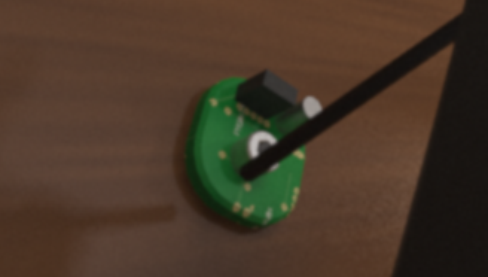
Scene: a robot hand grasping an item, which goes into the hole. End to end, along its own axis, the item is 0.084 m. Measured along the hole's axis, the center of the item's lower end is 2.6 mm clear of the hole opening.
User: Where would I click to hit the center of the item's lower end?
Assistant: [245, 174]

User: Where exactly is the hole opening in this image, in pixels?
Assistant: [265, 150]

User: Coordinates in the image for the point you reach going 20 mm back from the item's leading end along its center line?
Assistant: [331, 114]

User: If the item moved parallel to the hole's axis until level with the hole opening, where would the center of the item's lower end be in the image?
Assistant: [235, 179]

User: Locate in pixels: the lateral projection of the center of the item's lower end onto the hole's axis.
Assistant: [275, 145]

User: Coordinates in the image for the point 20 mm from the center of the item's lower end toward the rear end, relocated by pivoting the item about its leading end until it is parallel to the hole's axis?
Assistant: [329, 134]

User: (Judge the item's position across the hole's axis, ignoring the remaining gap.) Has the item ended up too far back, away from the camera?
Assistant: No

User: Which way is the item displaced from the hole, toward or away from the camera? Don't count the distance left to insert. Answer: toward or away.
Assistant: toward

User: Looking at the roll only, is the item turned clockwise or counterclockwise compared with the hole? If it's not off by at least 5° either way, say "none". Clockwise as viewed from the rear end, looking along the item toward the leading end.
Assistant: none

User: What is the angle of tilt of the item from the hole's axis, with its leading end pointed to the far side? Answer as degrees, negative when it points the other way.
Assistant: -10

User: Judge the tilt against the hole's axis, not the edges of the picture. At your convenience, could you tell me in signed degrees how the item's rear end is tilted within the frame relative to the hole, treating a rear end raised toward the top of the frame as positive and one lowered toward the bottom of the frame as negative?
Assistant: +8°

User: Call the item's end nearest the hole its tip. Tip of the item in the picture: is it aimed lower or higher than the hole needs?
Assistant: lower

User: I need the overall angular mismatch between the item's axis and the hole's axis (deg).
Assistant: 13°
